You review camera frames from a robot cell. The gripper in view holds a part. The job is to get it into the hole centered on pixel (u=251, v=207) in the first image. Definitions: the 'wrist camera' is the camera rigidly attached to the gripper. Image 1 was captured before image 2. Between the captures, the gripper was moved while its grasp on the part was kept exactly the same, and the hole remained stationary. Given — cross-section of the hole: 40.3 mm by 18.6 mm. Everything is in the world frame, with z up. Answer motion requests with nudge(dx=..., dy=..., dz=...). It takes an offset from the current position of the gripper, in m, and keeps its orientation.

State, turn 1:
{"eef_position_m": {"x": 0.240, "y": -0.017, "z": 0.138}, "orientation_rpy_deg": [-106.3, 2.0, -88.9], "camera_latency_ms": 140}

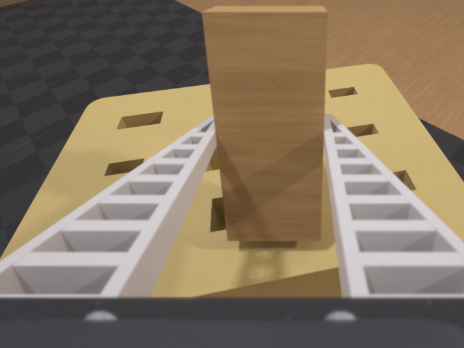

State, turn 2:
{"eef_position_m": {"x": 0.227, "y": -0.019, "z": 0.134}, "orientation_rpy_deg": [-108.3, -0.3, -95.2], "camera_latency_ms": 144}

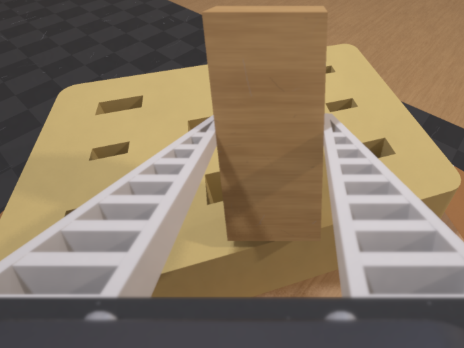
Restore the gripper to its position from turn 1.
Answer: nudge(dx=0.013, dy=0.002, dz=0.004)
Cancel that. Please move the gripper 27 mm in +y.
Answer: nudge(dx=0.000, dy=0.027, dz=0.000)
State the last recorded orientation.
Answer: [-108.3, -0.3, -95.2]
